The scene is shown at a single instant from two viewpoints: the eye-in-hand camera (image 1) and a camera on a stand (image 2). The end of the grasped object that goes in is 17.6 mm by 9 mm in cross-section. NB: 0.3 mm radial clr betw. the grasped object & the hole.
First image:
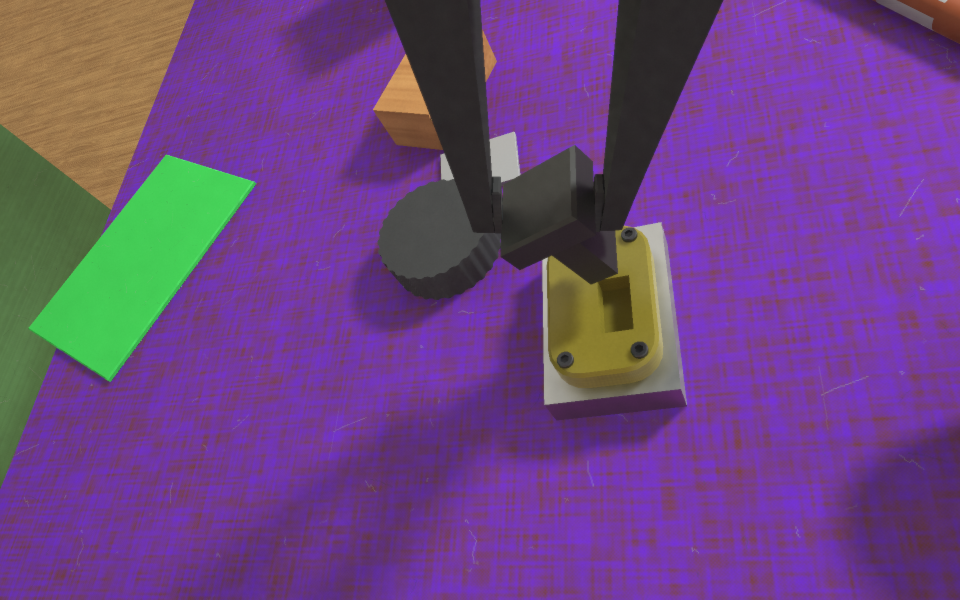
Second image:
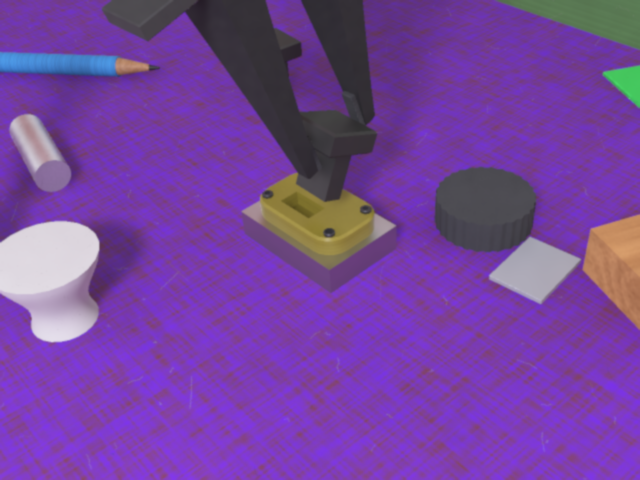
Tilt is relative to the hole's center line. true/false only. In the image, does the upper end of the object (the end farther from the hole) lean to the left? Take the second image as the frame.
false
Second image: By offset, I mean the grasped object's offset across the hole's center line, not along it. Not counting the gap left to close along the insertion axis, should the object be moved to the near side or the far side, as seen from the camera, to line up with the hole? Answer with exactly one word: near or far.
far
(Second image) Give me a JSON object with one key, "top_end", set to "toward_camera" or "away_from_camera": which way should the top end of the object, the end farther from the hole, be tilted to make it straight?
{"top_end": "toward_camera"}
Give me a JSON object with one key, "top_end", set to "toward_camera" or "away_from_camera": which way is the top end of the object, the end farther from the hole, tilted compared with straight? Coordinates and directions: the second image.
{"top_end": "away_from_camera"}
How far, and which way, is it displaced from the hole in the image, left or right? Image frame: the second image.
6.7 mm right
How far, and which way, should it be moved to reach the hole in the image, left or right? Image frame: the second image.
6.7 mm left
